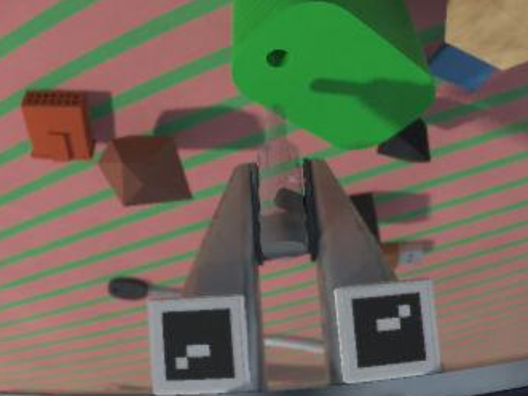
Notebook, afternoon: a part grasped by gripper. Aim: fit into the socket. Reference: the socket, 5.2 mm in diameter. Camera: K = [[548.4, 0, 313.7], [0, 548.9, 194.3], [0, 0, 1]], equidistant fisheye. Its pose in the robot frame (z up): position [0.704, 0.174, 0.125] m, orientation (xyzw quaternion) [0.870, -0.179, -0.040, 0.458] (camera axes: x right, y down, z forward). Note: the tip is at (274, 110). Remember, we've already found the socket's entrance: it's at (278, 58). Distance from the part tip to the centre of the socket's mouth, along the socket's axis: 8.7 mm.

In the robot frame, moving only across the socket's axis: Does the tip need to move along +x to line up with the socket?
yes
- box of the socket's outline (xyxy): [266, 49, 290, 67]
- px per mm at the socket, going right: 4.6
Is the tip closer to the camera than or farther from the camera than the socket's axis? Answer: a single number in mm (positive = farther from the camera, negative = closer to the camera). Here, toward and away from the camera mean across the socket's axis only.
7.1
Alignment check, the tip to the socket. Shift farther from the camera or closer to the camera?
closer
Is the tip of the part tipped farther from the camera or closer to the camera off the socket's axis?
closer
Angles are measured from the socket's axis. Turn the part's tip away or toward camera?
away
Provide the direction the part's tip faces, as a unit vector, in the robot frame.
[0.02, 0.06, -1.00]
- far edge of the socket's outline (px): (279, 67)
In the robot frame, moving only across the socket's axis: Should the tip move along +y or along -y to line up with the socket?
+y
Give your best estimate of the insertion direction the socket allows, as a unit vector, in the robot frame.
[0.00, 0.00, -1.00]
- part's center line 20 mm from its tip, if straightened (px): (279, 184)
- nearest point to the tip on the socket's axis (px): (280, 85)
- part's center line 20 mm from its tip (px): (280, 188)
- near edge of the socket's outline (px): (278, 49)
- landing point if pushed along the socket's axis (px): (272, 83)
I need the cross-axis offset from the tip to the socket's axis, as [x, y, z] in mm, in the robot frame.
[4.0, 6.1, 0.0]
